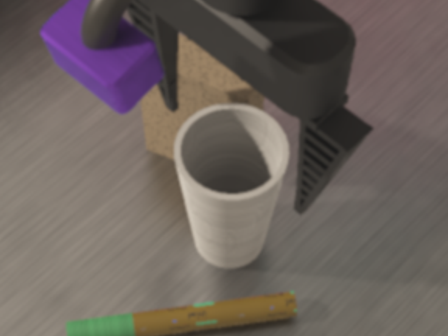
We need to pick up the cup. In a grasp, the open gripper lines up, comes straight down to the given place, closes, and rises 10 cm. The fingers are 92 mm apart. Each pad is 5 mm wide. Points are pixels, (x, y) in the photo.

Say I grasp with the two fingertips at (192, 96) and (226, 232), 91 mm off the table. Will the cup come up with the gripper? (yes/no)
yes
